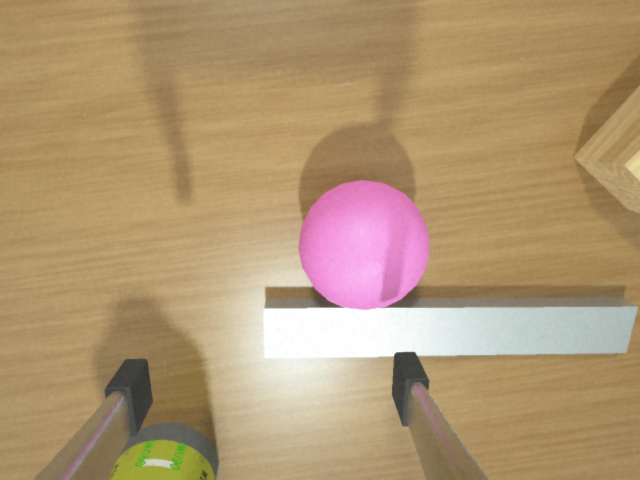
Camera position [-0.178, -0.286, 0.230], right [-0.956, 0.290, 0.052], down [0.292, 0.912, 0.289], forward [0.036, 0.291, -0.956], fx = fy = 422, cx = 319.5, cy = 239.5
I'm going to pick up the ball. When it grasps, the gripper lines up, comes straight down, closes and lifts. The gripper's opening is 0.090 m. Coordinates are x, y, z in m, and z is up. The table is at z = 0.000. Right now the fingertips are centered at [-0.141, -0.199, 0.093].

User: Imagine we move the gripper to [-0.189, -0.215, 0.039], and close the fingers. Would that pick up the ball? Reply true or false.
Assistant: true

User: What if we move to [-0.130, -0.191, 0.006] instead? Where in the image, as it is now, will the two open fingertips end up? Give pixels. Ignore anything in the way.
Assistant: [188, 305] and [345, 302]

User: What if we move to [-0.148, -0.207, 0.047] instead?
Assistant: [189, 302] and [380, 299]
